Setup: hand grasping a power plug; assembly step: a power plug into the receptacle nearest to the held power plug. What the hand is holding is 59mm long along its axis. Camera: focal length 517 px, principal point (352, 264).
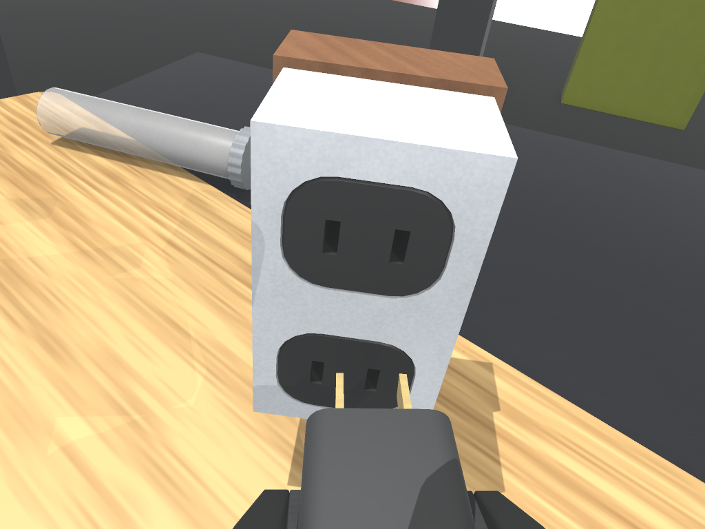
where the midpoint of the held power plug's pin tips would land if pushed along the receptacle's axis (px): (372, 352)
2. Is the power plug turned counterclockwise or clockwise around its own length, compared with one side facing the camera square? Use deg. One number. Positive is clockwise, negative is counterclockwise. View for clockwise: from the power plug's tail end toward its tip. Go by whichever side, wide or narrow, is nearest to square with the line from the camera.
6
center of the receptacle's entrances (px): (344, 376)
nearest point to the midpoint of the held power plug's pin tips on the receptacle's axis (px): (340, 407)
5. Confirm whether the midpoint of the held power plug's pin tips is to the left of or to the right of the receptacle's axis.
right
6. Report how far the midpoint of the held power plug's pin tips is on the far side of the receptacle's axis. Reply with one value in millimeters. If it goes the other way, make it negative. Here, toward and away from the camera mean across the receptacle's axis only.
-8.8
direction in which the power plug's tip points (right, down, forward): [-0.02, -0.51, 0.86]
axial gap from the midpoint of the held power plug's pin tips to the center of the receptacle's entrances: 8.6 mm
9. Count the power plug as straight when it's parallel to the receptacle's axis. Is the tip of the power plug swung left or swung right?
It's swung left.
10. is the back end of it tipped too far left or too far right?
right
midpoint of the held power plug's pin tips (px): (370, 383)
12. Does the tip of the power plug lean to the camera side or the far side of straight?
It leans to the far side, by 7°.
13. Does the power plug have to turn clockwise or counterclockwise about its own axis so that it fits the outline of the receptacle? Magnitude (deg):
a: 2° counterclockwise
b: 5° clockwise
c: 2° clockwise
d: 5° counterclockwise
b
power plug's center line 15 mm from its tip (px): (374, 442)
